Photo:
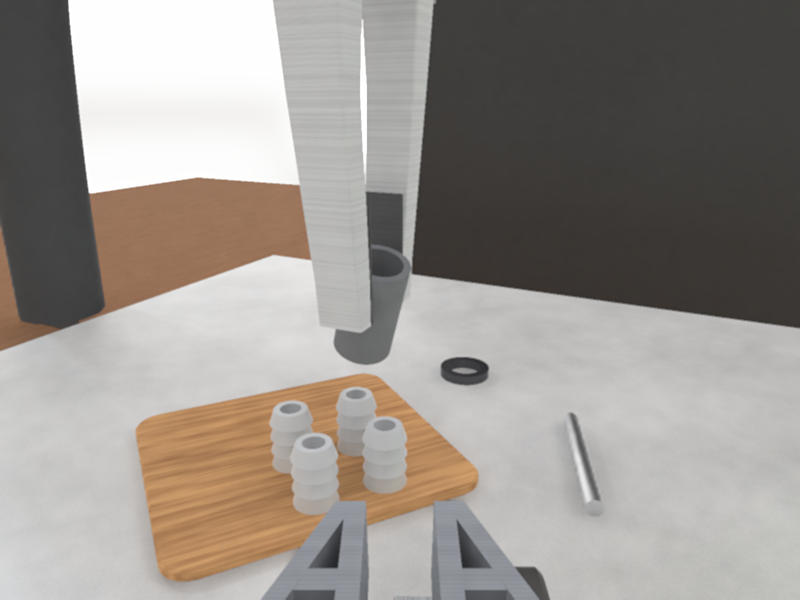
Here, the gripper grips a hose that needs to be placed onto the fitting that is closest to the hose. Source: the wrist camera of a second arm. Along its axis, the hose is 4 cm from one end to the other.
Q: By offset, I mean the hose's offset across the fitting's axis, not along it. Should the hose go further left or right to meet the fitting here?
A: left
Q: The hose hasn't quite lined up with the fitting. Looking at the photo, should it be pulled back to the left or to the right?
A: It should be pulled back to the left.
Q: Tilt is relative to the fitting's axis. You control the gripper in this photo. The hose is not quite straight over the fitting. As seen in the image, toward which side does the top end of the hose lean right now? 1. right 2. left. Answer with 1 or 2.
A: 1
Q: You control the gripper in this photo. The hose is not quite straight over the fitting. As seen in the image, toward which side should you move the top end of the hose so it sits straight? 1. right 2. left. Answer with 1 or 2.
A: 2
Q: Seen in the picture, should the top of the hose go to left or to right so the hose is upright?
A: left
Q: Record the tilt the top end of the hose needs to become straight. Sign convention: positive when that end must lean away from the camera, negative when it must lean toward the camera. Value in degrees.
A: 20°
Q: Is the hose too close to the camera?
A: Yes.
